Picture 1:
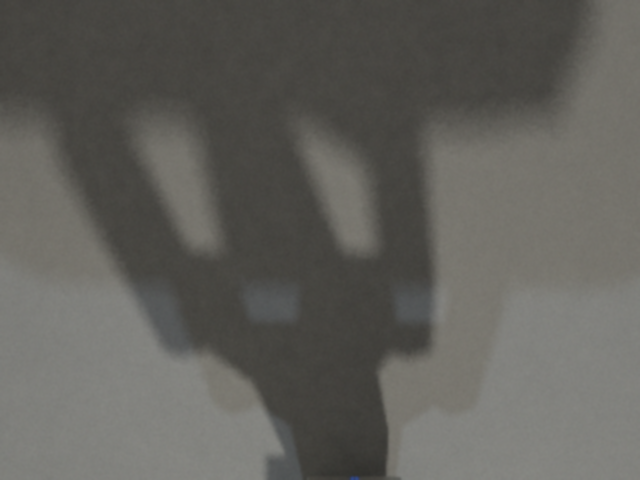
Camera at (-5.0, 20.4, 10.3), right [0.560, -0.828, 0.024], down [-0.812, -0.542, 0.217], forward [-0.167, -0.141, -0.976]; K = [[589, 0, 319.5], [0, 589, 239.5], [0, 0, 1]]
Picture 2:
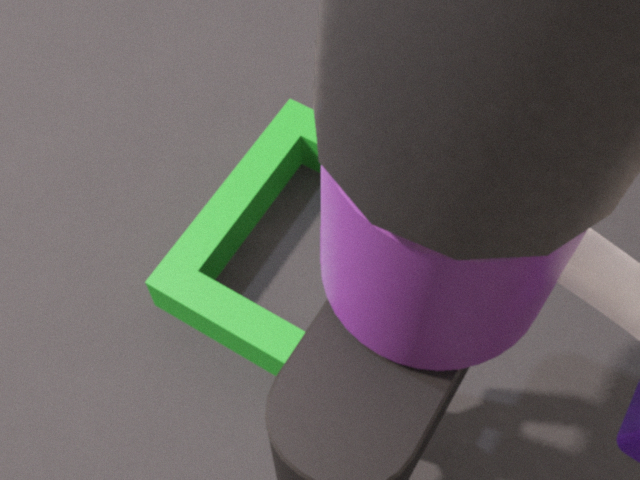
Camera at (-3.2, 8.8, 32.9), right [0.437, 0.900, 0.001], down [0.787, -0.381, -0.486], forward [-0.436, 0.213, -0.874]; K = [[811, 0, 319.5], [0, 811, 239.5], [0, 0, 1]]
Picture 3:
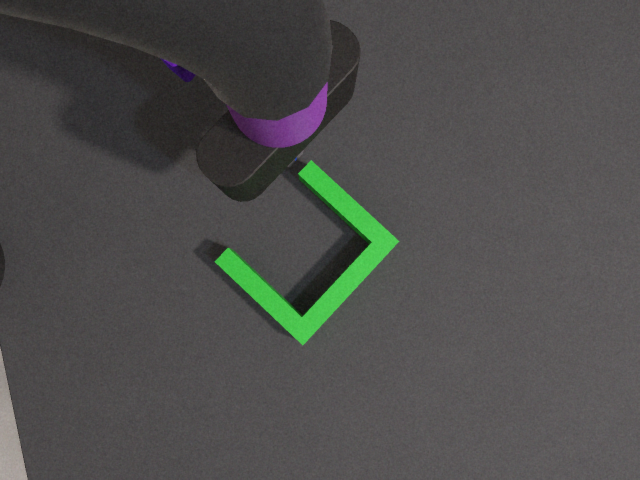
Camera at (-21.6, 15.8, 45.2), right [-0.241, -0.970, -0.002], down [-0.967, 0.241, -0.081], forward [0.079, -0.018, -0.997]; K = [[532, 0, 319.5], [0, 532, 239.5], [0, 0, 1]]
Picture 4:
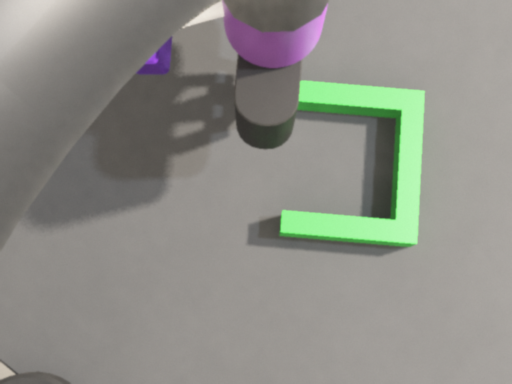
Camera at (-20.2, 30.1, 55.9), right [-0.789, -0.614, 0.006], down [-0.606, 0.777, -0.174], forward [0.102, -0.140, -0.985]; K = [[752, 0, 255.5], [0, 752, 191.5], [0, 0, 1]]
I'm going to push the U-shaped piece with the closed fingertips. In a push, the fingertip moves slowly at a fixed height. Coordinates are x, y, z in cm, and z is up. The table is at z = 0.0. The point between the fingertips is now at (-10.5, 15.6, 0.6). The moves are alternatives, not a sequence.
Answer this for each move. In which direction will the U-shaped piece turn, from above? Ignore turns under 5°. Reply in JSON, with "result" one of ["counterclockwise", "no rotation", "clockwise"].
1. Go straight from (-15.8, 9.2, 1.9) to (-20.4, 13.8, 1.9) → {"result": "clockwise"}
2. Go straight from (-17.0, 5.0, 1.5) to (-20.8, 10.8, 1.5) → {"result": "clockwise"}
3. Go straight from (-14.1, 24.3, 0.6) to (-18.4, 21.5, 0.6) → {"result": "counterclockwise"}
